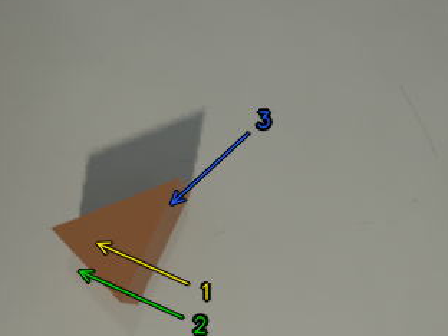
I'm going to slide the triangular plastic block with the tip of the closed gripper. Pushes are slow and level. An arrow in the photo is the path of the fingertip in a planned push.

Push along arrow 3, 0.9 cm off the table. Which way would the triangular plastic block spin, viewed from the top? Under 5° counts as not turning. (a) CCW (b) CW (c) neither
c
